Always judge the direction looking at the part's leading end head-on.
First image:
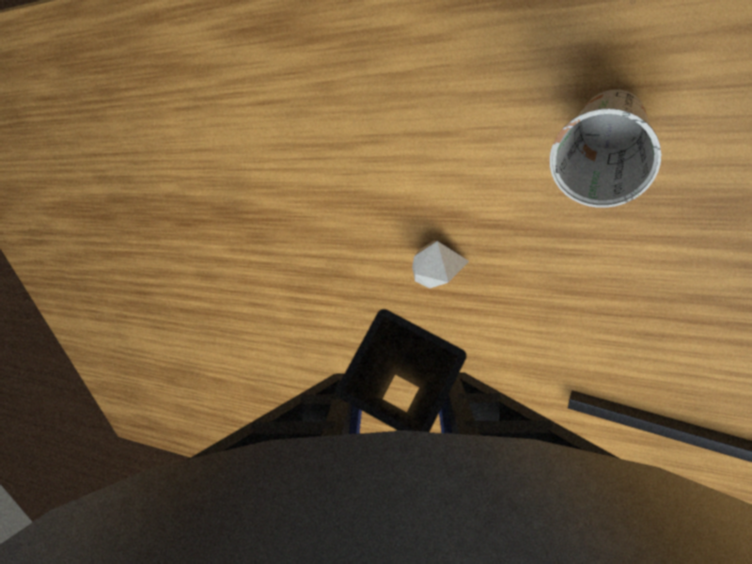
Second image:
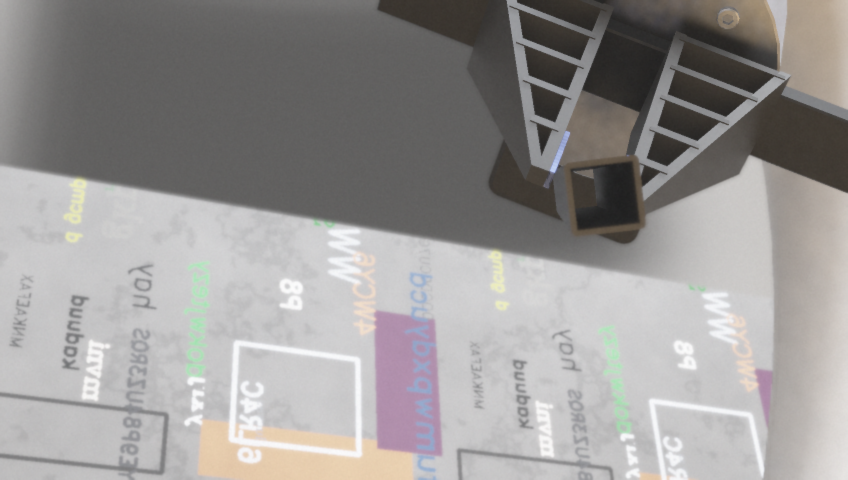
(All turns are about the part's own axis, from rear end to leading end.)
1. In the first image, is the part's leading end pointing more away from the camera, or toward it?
Away

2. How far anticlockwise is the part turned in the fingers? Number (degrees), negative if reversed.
28.6

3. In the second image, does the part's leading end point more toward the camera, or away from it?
Toward
